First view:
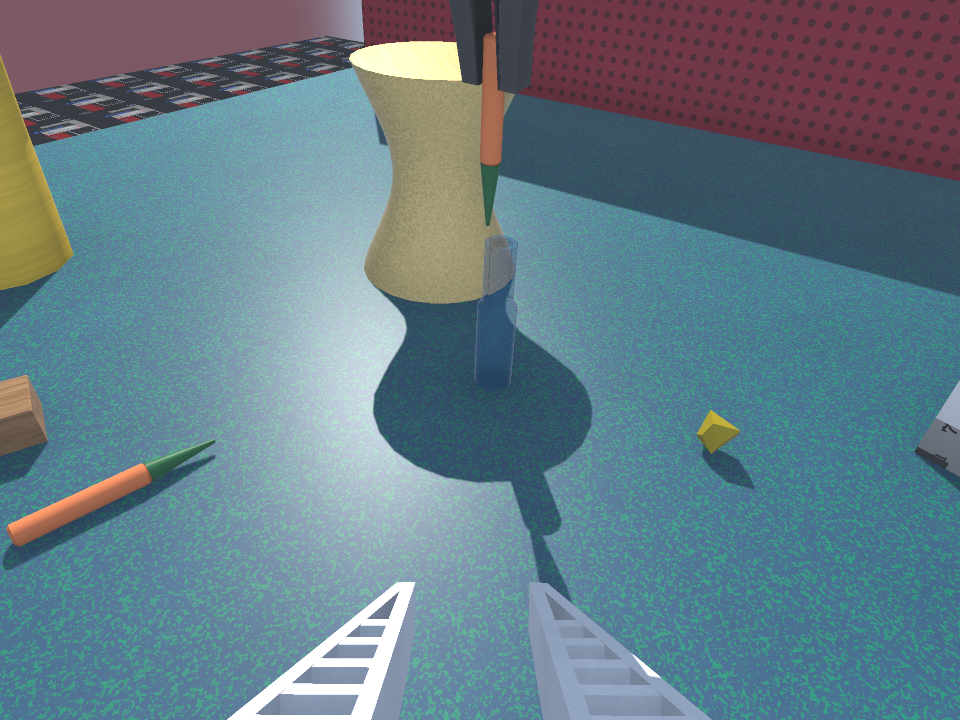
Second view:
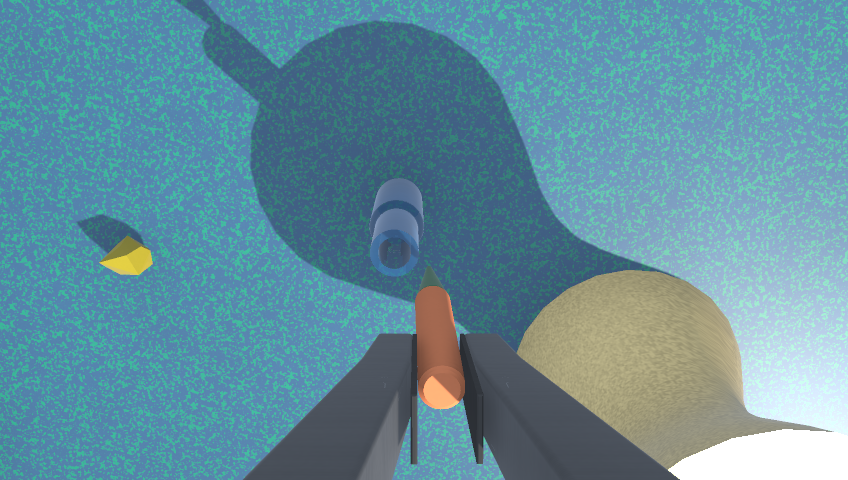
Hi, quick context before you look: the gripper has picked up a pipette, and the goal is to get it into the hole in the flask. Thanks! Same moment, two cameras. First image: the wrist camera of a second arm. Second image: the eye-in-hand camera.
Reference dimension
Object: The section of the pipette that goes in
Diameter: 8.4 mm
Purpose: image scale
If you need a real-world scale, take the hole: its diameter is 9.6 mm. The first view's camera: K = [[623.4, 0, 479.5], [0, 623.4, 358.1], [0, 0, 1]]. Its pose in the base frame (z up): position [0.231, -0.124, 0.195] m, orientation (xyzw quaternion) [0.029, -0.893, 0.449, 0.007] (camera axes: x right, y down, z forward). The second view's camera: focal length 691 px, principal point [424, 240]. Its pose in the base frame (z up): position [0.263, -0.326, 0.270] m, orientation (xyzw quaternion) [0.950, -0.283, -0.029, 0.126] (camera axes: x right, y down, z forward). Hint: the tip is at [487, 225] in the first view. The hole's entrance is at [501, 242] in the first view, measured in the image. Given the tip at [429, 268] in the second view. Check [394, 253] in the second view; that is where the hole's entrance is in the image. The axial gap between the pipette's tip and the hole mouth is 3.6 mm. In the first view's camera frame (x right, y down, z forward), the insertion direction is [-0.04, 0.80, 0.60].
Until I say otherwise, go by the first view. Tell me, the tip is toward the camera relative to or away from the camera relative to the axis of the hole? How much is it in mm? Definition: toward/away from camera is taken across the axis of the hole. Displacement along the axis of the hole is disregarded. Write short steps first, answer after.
The first view: tip at [487, 225], hole at [501, 242]
The second view: tip at [429, 268], hole at [394, 253]
Let g be the gap along the axis, d the offset away from the first view's camera, and s the offset to the right in the first view
s ≈ -6.4 mm
In the first view it looks 7.0 mm out along the axis: 0.9 g + 0.44 d + 0.01 s = 7.0
In the second view it looks 10.3 mm across the axis (right is positive): 0.63 d - 0.78 s = 10.3
Solving: g = 3.7 mm, d = 8.4 mm
Answer: Away, 8.4 mm
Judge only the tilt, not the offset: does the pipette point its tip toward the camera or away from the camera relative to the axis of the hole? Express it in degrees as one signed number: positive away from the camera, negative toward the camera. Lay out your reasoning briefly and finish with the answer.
If it were straight, the pipette would be seen about 65° from end-on
It's seen about 66° from end-on
Its tail end leans 66 - 65 = 1° away from the camera, so its tip points toward the camera
Answer: -1
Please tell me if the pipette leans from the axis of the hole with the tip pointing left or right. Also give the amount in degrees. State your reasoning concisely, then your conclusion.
Tip at [487, 225]
50 mm back along its center line: [492, 106]
If it were straight, that would be at [493, 106]
The difference has a component of 0.9 px left
At about 2.56 px/mm, that's 0.9 / 2.56 = 0.4 mm
Its tail end leans asin(0.4 / 50) = 0° that way
Answer: 0°
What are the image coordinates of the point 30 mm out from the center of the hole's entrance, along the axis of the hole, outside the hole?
[505, 174]
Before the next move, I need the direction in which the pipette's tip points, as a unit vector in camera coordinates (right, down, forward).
[-0.03, 0.80, 0.59]
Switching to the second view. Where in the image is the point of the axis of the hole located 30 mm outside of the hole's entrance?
[391, 286]
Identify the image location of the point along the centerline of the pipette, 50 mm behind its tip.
[436, 336]
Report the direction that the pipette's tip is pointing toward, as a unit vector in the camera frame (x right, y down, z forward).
[-0.02, -0.26, 0.97]
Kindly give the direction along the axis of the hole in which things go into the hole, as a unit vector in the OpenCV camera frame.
[-0.02, -0.26, 0.97]
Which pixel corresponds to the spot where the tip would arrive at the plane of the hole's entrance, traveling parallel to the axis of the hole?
[428, 265]
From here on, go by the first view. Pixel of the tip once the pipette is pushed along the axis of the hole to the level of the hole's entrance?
[487, 232]
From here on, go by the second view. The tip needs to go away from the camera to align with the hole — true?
No
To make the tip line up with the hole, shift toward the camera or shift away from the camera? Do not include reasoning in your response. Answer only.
Toward
